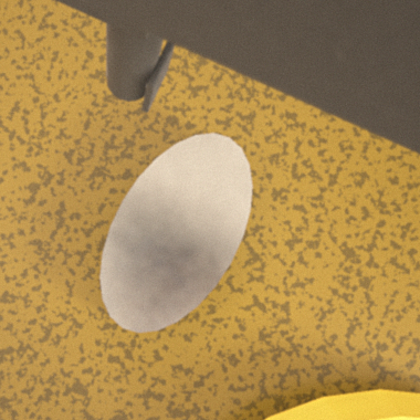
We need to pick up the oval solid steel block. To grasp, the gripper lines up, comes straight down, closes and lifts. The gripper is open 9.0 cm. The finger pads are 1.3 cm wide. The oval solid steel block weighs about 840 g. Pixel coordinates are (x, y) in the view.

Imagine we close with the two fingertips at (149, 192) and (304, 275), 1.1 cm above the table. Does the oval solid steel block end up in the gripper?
No
